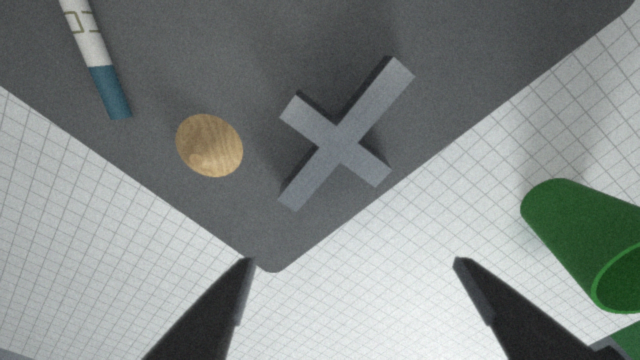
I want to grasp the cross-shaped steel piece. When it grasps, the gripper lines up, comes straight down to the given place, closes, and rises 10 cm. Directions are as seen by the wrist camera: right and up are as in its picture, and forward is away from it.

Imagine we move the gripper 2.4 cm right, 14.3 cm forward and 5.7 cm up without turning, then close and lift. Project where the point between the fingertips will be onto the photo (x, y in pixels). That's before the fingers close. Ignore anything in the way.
[361, 143]

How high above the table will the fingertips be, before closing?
1.4 cm

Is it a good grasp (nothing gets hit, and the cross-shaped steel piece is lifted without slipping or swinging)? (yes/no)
no
